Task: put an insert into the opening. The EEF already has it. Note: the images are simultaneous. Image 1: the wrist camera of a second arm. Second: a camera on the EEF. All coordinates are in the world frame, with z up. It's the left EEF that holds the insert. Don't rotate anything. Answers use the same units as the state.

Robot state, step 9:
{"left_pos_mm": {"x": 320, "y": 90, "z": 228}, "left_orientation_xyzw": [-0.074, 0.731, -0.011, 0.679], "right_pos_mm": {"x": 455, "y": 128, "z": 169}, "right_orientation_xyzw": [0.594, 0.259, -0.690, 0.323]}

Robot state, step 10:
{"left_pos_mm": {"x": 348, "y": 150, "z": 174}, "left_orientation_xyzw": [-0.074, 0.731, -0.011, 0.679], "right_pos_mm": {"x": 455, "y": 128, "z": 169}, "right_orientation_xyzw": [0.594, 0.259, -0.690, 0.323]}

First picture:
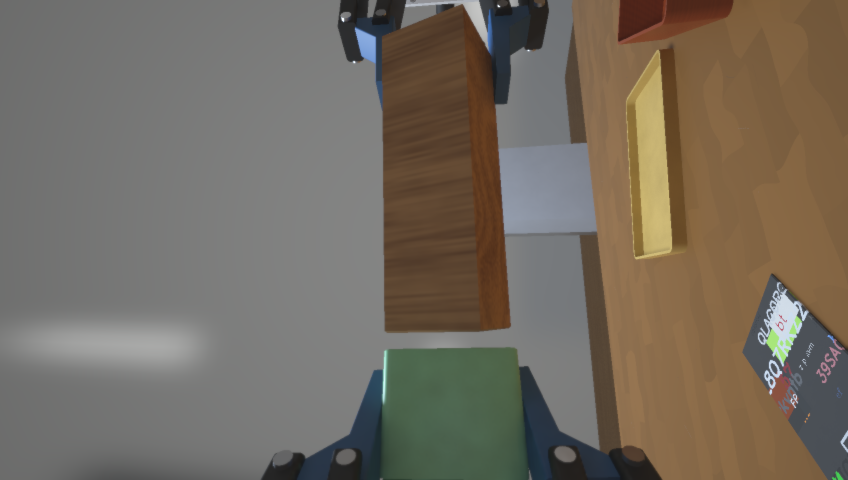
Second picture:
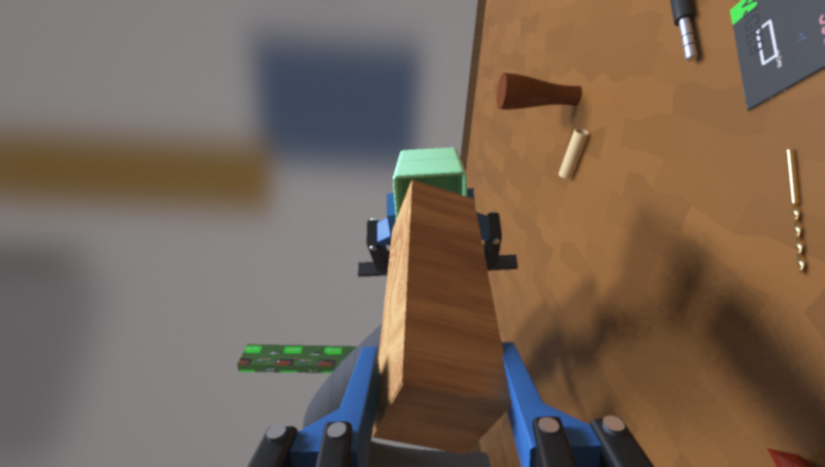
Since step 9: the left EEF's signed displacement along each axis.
{"x": 28, "y": 60, "z": -54}
